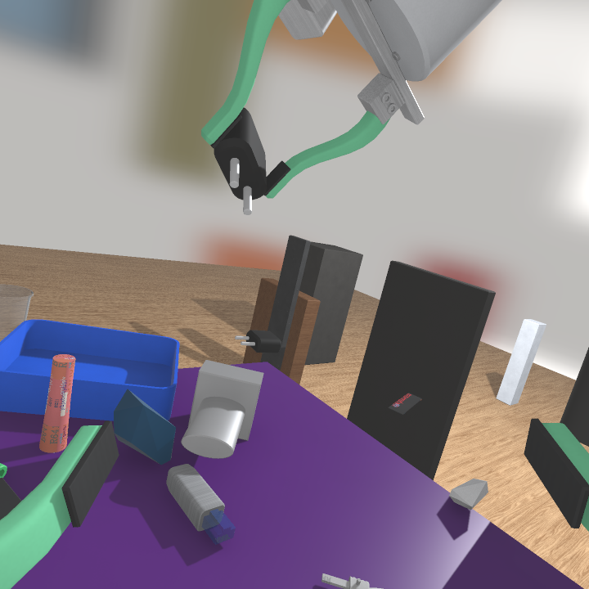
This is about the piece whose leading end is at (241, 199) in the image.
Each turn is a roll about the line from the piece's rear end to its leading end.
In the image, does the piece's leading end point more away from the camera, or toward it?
toward

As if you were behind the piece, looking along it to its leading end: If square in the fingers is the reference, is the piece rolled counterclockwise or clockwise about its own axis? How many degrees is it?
counterclockwise, 19.7°
